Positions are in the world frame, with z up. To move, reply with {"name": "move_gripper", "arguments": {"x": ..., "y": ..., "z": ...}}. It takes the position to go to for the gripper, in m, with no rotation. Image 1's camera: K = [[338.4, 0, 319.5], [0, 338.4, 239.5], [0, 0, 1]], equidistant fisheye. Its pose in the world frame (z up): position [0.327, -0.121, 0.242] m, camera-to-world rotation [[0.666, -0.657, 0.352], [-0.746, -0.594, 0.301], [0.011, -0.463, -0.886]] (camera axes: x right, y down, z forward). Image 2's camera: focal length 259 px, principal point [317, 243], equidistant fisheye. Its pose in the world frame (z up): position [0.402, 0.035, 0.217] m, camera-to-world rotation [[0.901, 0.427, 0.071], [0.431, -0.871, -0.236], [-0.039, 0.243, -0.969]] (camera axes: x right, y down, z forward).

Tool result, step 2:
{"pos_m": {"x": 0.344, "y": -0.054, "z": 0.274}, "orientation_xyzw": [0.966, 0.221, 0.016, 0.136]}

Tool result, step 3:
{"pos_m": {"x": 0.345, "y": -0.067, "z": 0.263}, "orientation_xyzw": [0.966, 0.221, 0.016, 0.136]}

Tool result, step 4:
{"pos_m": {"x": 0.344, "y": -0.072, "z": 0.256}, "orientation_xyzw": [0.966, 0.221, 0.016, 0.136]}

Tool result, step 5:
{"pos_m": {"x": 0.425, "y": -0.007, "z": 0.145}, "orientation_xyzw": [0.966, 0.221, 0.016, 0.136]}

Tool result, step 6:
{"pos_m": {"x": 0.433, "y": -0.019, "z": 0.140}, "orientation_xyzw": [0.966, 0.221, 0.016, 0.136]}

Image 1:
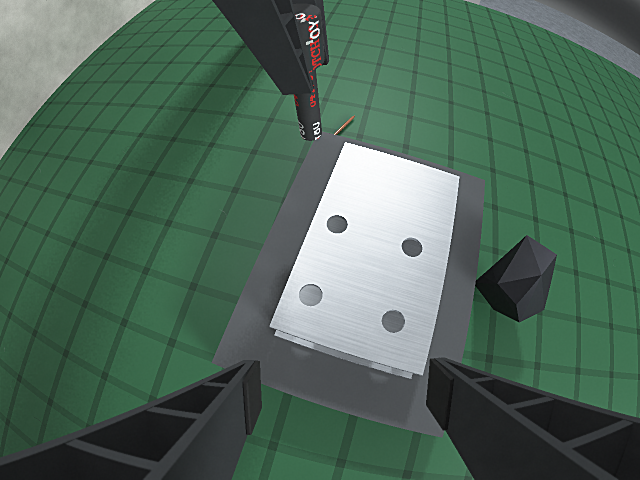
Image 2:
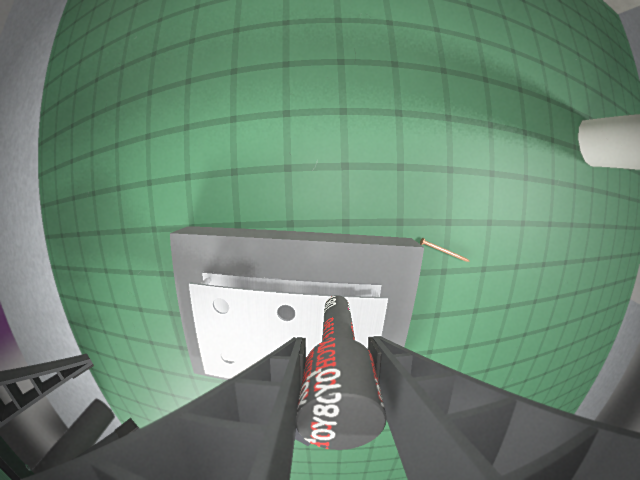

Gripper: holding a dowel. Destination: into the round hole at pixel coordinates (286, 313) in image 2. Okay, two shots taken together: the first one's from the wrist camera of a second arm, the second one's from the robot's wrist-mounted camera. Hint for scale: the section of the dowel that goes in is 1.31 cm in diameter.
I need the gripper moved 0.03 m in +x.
{"name": "move_gripper", "arguments": {"x": 0.463, "y": -0.019, "z": 0.140}}

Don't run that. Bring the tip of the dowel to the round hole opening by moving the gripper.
{"name": "move_gripper", "arguments": {"x": 0.414, "y": -0.058, "z": 0.100}}
